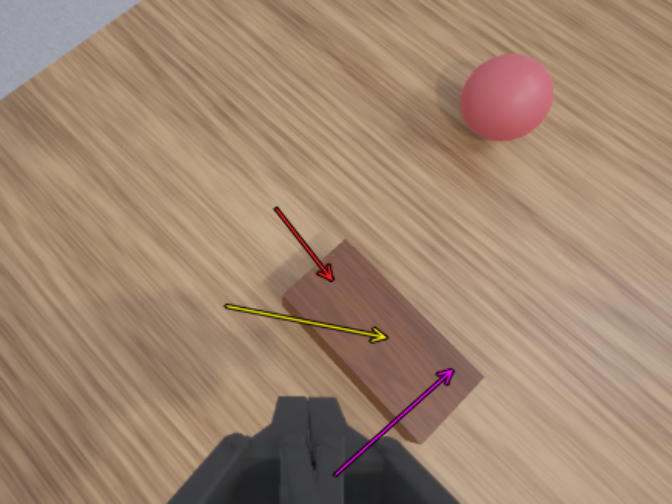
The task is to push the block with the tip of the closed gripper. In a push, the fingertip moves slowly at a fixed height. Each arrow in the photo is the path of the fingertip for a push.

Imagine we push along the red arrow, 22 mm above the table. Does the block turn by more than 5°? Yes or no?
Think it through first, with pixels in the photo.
The push goes from (276, 209) to (331, 279).
In the photo, it goes mostly down.
The center of mass is at (375, 338).
The push's line passes through the center of mass.
Pushing down, through the center of mass, slides it with almost no turn.
Answer: No
